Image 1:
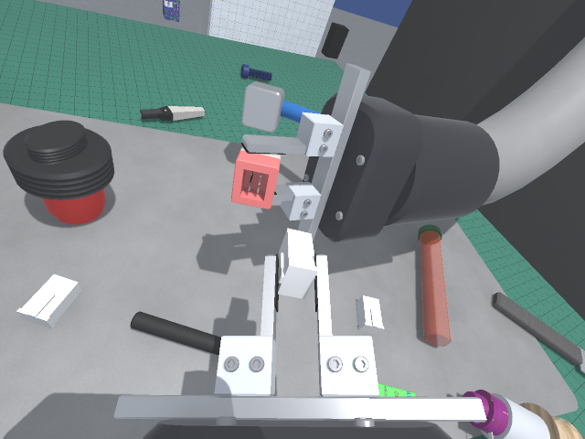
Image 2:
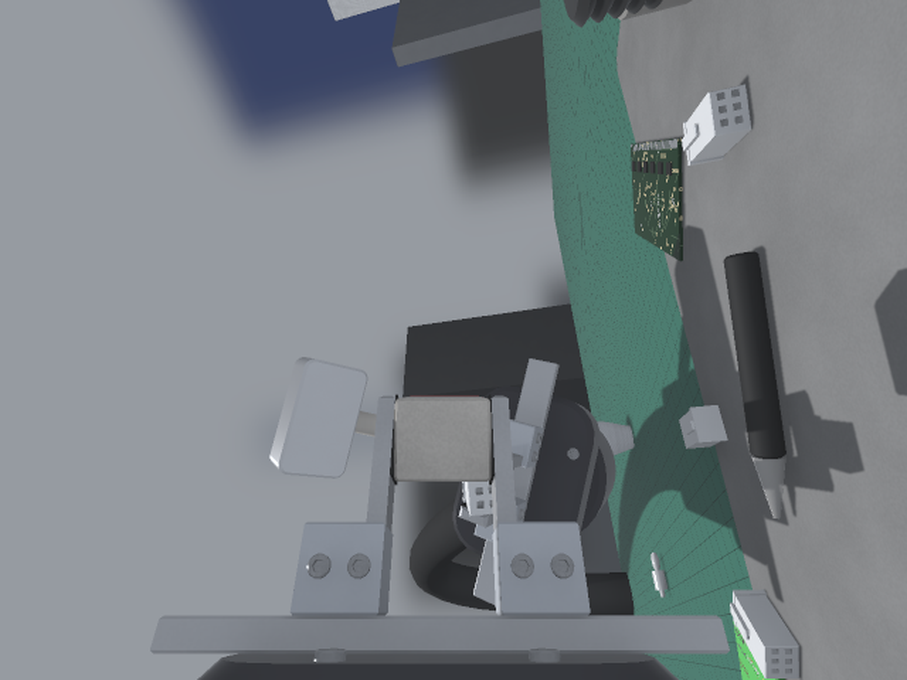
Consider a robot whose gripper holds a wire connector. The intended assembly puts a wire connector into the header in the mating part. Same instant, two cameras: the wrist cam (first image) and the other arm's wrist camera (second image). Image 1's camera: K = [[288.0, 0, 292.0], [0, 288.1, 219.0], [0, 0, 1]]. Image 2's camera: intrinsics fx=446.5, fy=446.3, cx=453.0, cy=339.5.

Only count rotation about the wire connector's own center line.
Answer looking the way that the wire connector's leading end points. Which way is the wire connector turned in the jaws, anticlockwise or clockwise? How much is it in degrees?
clockwise, 19 deg
